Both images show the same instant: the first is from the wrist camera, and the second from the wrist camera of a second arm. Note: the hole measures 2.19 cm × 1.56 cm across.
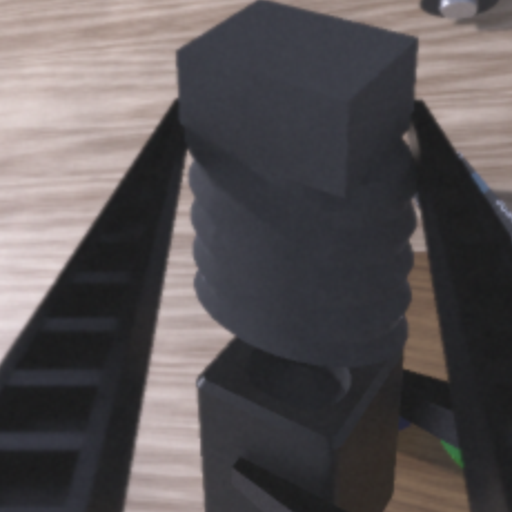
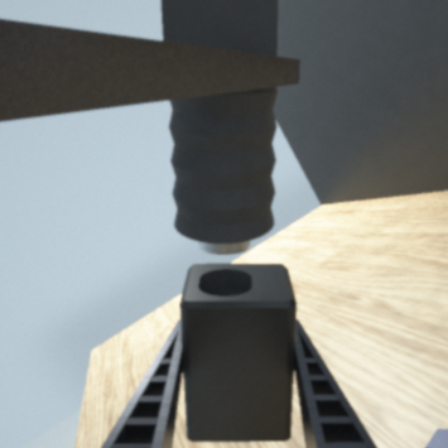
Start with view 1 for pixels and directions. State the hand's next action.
It's lined up and straight, so push it straight in.
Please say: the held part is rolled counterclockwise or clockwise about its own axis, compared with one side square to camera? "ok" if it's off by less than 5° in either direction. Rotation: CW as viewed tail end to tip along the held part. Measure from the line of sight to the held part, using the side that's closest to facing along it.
clockwise
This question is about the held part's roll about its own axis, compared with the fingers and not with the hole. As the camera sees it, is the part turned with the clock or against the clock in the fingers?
with
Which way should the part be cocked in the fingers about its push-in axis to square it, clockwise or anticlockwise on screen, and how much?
anticlockwise, 31°
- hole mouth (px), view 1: (297, 372)
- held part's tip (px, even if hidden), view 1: (298, 329)
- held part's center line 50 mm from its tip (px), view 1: (299, 106)
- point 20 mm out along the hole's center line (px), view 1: (298, 295)
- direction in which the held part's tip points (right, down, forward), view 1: [-0.01, 0.89, 0.45]
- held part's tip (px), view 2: (224, 243)
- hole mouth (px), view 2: (225, 281)
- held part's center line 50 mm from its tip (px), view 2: (222, 48)
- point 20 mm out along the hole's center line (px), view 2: (224, 214)
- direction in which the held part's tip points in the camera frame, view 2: [0.00, 0.92, 0.39]
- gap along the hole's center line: 11.6 mm
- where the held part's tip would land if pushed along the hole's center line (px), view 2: (225, 281)
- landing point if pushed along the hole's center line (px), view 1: (297, 372)
